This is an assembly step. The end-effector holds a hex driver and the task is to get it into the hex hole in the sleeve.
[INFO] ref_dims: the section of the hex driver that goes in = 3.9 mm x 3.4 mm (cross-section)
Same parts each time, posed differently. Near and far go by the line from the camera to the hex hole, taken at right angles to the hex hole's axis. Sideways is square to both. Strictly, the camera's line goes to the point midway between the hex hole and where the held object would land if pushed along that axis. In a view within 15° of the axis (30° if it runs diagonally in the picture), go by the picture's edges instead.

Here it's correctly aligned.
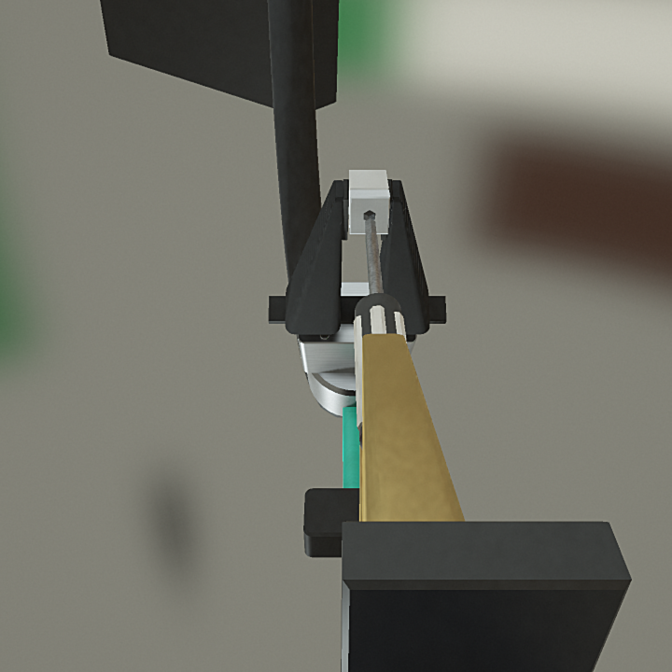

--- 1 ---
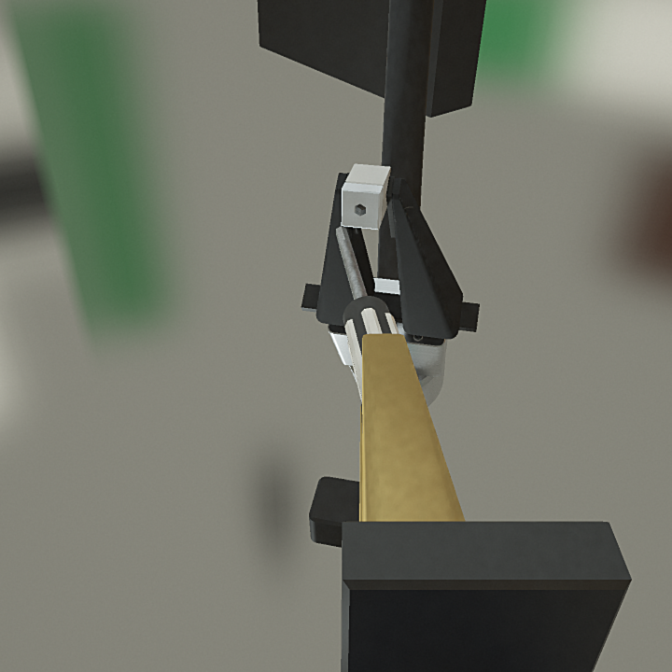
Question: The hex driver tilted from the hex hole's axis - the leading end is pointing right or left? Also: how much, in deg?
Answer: 18 degrees left

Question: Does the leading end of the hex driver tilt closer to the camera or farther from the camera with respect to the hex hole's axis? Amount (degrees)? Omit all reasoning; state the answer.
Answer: 9 degrees farther

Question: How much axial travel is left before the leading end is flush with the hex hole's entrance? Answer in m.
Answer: 0.0117 m

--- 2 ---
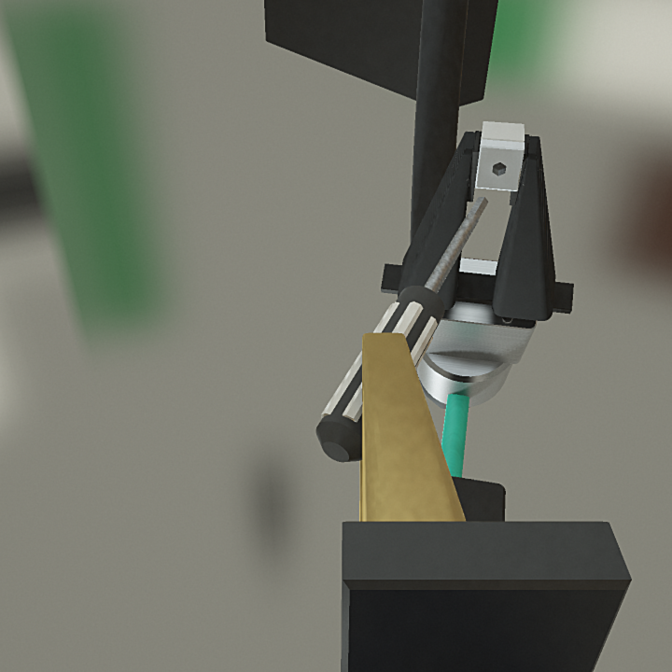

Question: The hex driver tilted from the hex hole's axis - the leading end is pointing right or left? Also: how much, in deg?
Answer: 15 degrees right

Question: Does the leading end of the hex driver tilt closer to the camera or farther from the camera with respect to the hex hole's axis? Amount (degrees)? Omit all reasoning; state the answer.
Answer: 8 degrees closer

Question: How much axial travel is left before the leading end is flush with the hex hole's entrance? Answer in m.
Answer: 0.0071 m

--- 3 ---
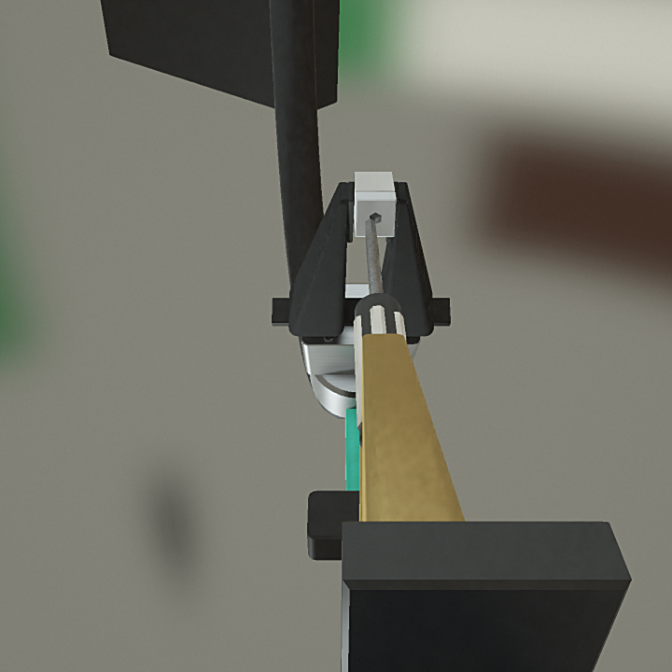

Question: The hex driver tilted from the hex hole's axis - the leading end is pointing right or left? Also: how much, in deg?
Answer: 0 degrees

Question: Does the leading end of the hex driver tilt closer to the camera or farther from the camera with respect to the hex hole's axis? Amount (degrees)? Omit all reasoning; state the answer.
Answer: 0 degrees

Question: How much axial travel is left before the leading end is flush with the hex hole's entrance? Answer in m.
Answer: 0.0036 m

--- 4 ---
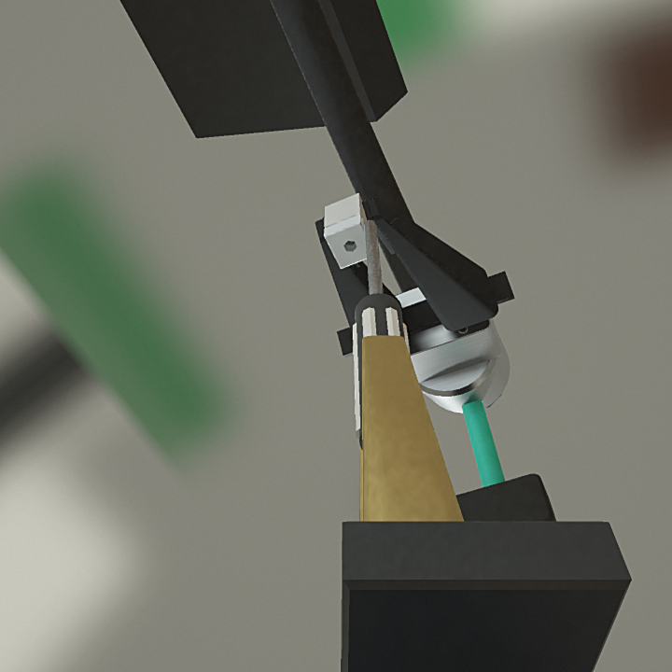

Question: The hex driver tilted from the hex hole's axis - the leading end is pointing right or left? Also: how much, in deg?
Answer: 0 degrees

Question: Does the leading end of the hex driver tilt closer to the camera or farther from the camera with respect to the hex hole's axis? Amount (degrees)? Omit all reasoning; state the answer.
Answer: 0 degrees

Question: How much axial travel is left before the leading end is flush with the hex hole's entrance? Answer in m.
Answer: 0.0002 m

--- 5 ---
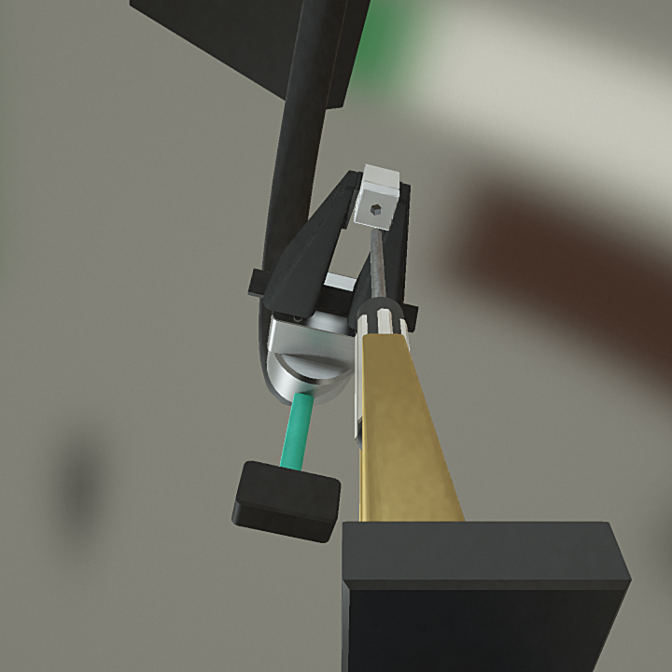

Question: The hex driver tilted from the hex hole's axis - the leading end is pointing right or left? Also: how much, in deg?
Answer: 3 degrees left

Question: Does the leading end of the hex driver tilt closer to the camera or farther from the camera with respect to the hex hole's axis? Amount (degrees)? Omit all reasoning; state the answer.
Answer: 1 degree farther

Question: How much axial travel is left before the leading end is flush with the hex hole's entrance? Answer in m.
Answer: 0.0204 m

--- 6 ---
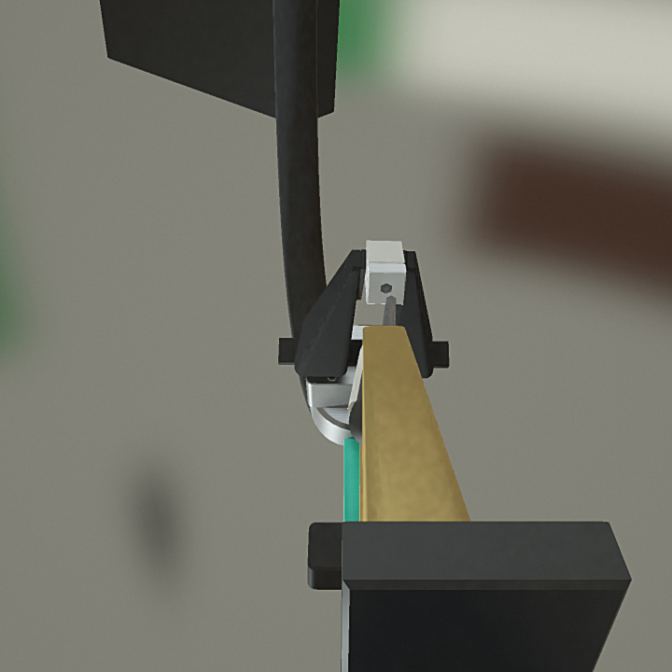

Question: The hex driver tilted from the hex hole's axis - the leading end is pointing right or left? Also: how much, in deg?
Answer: 3 degrees right

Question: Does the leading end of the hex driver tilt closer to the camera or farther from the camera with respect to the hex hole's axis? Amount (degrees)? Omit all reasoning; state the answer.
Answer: 19 degrees farther

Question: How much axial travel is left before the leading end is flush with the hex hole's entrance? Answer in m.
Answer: 0.0080 m

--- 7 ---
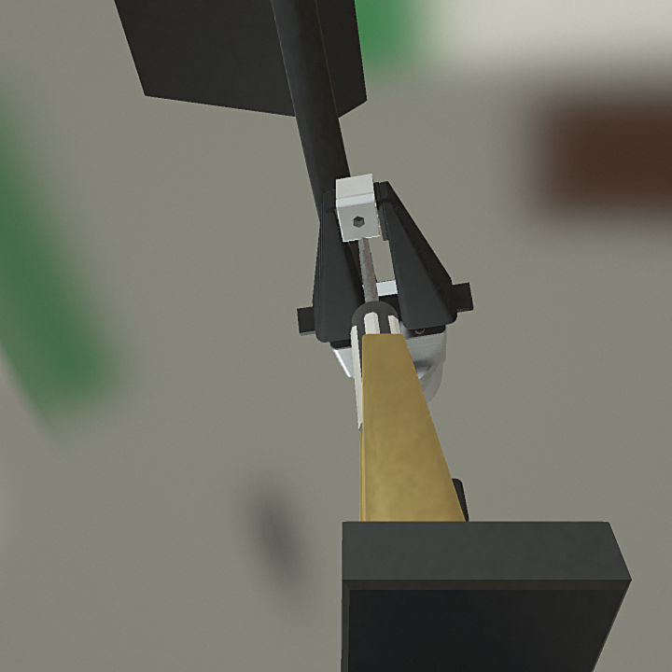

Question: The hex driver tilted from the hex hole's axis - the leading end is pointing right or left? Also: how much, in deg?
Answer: 2 degrees left

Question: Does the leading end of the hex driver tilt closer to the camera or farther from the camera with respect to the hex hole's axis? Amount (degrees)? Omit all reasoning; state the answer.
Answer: 4 degrees farther

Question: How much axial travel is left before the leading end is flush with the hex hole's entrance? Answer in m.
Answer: 0.0100 m
